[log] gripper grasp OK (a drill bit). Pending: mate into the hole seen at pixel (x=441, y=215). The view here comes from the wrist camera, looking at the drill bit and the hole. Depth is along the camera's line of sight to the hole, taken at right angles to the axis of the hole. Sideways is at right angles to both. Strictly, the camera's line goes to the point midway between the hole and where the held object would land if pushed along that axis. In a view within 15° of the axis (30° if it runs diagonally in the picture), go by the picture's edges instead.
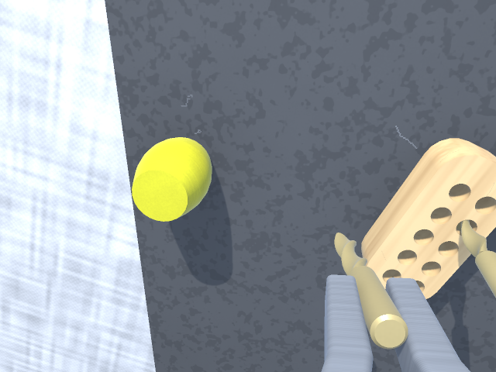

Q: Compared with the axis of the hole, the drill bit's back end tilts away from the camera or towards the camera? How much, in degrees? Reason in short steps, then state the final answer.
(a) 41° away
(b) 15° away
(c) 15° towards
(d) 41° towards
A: Leading end at (343, 240)
50 mm back along its center line: (369, 293)
If it were straight, that would be at (354, 341)
The difference has a component of 38.3 px towards the camera
At about 2.98 px/mm, that's 38.3 / 2.98 = 12.9 mm
Its back end leans asin(12.9 / 50) = 15° that way, so its leading end points away from the camera
So: c
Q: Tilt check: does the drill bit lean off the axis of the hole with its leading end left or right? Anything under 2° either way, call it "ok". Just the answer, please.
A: Left
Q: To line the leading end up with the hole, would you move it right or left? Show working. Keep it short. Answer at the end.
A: Leading end at (343, 240), hole at (441, 215)
Gap along the axis ≈ 20.7 mm
Pushed straight in, it lands at (340, 214)
Its miss has a component of 95.2 px left
Scale that way ≈ 2.49 px/mm
Offset = 95.2 / 2.49 = 38.2 mm
So: Right
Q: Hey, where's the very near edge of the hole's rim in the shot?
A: (438, 207)
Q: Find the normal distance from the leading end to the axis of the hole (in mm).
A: 40.6
